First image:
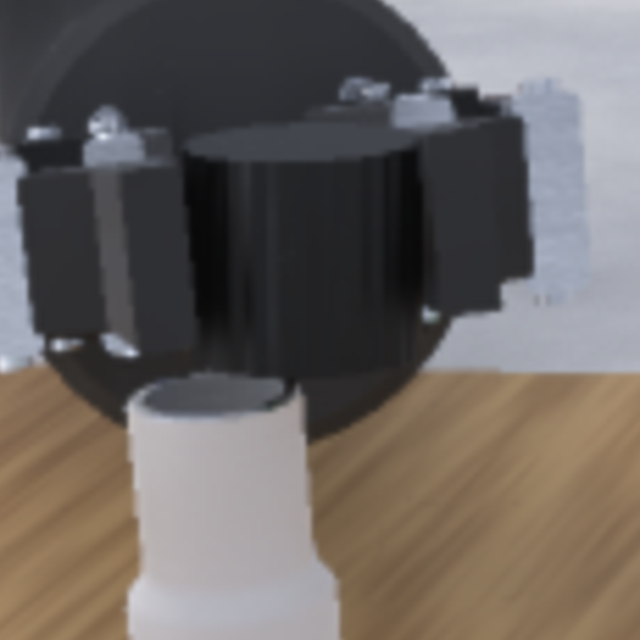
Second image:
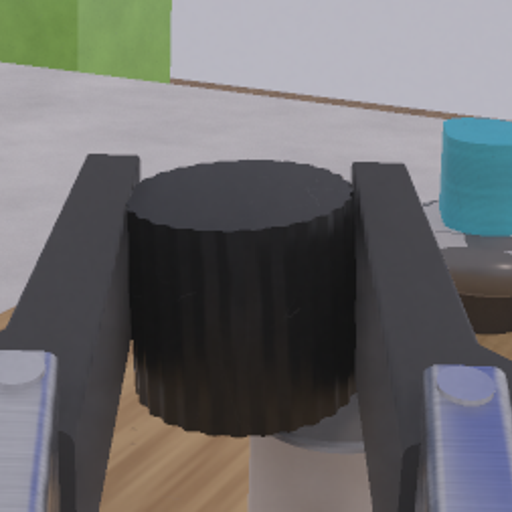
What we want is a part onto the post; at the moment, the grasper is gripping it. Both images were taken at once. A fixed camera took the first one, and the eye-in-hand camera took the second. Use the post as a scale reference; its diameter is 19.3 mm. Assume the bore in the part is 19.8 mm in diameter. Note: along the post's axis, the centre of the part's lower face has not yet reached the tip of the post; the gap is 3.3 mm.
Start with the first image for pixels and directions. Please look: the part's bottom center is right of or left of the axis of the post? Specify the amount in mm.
right, 10.1 mm
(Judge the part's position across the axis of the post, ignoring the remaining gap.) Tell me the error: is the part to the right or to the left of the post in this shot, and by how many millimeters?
To the right, 10.1 millimeters
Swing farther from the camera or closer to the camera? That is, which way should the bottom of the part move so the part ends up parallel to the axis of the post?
farther
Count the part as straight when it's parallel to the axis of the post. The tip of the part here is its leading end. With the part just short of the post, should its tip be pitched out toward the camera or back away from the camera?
Back away from the camera
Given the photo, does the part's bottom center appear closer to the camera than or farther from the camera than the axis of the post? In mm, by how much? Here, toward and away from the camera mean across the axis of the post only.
farther, 1.0 mm
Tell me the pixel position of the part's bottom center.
(303, 352)
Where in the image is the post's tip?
(213, 393)
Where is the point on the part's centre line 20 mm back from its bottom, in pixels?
(301, 165)
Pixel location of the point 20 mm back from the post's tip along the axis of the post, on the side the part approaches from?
(197, 211)
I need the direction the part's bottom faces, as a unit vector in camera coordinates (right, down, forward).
[0.05, 0.91, 0.41]
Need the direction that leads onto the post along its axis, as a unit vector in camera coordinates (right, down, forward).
[0.11, 0.89, 0.45]
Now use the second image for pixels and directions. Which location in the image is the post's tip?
(334, 409)
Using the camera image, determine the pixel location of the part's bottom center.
(246, 379)
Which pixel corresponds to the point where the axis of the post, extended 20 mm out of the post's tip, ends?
(340, 241)
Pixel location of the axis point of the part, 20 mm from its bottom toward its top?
(239, 213)
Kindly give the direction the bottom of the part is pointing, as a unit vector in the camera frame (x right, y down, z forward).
[0.05, 0.99, 0.17]
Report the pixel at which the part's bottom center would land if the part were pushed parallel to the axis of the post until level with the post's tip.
(246, 407)
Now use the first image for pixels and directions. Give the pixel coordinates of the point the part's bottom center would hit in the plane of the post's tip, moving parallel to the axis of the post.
(305, 382)
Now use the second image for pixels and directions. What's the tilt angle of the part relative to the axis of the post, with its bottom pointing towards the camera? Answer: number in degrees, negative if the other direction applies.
-2.6
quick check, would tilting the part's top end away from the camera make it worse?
no
